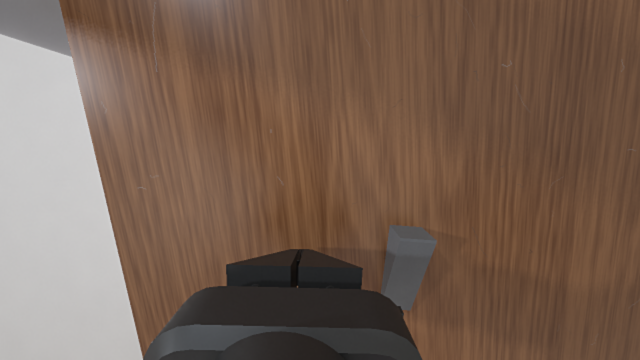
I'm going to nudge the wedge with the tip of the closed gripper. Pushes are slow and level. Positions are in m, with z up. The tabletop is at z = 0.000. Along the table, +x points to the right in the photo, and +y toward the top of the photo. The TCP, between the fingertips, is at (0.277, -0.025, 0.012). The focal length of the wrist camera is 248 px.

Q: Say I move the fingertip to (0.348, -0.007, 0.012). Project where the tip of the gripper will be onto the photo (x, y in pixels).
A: (405, 235)

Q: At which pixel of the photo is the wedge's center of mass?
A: (405, 262)

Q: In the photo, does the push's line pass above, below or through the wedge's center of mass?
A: Above it

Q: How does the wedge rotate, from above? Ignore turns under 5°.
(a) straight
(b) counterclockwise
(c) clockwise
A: c

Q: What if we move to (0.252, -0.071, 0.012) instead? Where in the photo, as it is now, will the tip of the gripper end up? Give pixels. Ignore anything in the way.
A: (266, 319)

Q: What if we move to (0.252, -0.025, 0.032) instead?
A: (258, 276)

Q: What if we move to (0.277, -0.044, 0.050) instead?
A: (296, 325)

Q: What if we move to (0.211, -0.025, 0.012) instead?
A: (205, 260)
